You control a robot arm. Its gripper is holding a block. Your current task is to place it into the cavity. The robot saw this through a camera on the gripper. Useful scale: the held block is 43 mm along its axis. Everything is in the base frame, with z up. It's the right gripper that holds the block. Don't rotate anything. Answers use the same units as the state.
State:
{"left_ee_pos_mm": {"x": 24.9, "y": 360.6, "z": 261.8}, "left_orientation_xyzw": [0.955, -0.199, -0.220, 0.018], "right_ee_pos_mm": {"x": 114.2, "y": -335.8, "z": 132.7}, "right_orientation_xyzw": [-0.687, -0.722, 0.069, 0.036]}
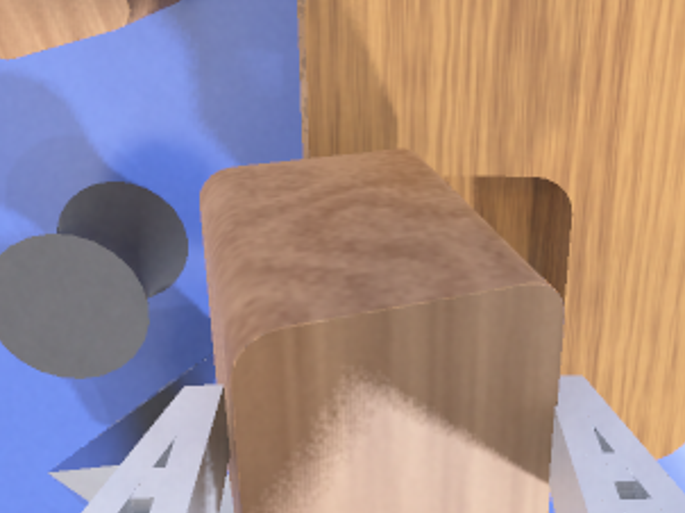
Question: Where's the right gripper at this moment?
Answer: {"x": 114.2, "y": -335.8, "z": 132.7}
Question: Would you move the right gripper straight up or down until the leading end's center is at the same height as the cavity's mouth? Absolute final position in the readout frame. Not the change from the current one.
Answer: {"x": 114.2, "y": -335.8, "z": 120.8}
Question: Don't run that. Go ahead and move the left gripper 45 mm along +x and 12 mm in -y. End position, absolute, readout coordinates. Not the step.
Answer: {"x": 69.9, "y": 348.6, "z": 261.8}
